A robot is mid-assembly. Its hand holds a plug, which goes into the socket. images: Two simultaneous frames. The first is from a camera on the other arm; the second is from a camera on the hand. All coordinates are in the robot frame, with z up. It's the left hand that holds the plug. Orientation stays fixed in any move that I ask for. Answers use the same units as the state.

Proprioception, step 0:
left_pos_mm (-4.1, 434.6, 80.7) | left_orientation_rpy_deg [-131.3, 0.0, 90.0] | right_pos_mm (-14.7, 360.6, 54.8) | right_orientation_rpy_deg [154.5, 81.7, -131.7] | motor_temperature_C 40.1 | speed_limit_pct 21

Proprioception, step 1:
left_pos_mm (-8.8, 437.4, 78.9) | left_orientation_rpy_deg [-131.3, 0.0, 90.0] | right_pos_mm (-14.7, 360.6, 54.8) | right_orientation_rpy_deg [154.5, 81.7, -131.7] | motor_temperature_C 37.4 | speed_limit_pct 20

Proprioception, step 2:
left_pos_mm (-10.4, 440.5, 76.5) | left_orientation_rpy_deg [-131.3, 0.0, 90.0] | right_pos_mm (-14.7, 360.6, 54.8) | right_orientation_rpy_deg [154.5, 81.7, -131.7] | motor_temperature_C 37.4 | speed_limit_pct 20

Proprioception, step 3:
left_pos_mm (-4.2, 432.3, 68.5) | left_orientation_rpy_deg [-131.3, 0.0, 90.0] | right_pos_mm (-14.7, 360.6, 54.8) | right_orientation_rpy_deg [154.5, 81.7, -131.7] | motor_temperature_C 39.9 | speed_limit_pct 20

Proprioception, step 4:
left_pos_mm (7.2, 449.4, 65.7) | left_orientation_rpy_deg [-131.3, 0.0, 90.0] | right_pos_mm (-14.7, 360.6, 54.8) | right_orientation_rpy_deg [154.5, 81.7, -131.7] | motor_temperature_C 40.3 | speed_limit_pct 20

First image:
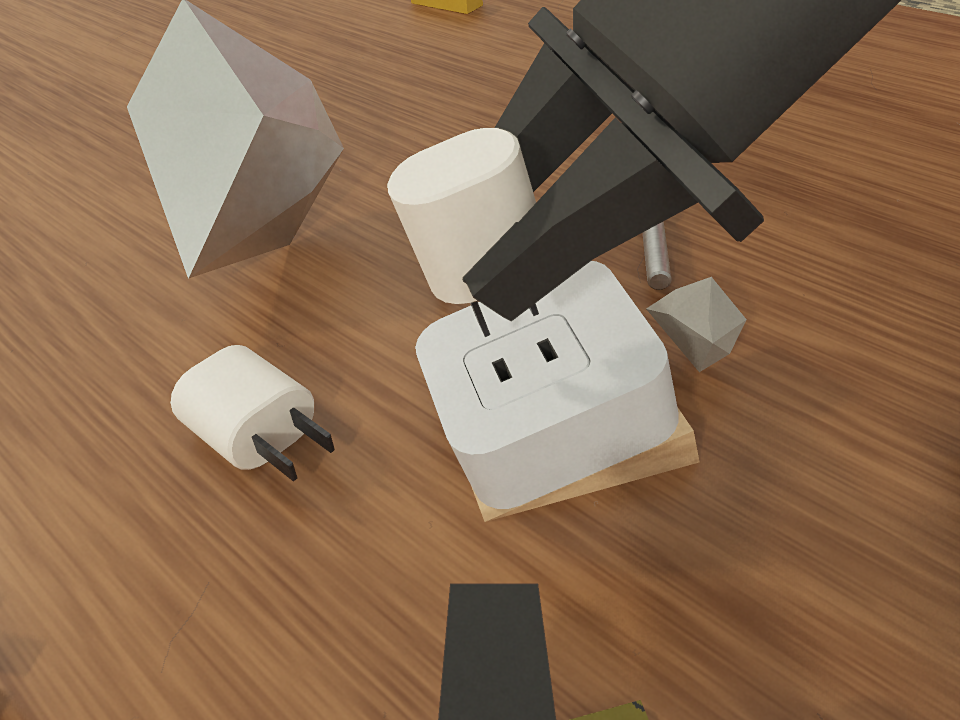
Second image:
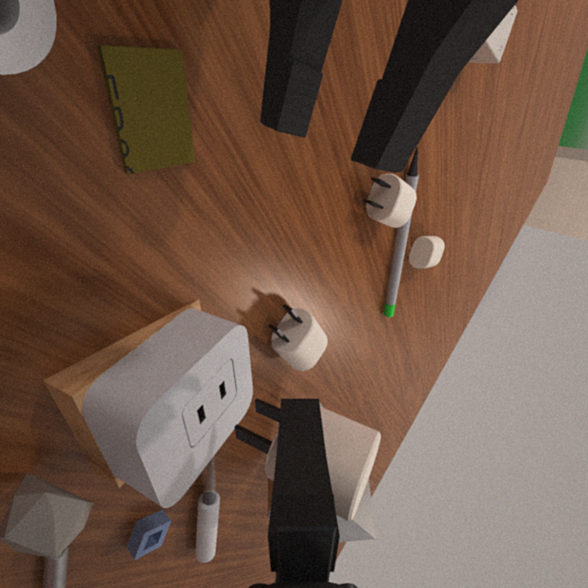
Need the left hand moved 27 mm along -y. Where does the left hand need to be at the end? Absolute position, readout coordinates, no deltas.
(7.2, 422.4, 65.7)
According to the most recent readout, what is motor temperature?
40.3 C
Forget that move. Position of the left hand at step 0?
(-4.1, 434.6, 80.7)
